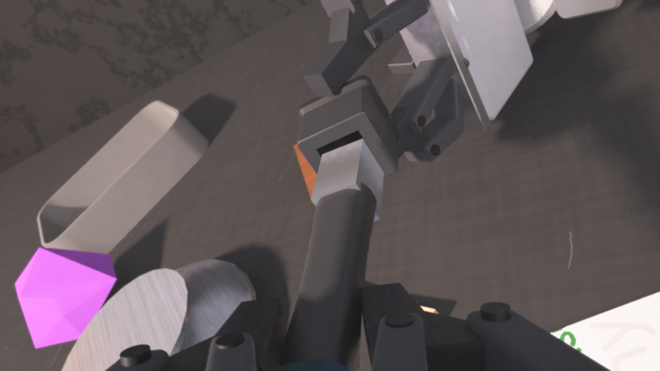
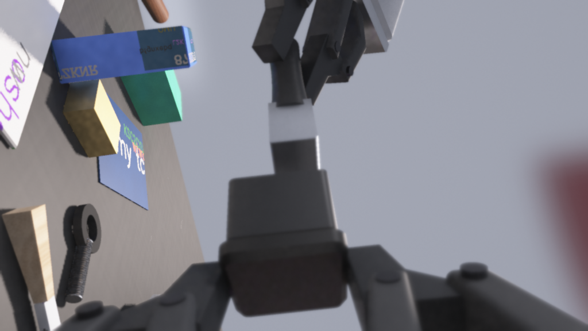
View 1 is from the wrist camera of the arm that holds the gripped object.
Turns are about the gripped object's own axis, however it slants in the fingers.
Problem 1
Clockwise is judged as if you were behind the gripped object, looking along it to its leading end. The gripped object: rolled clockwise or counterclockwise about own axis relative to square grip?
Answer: counterclockwise
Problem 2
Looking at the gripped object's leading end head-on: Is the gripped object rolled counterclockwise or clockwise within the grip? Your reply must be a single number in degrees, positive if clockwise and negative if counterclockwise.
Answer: 24.3
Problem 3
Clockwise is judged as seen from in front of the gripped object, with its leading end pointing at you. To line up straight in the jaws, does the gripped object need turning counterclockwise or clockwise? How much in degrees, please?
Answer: 24.3° counterclockwise
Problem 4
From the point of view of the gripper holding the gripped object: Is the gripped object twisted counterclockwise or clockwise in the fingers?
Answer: counterclockwise
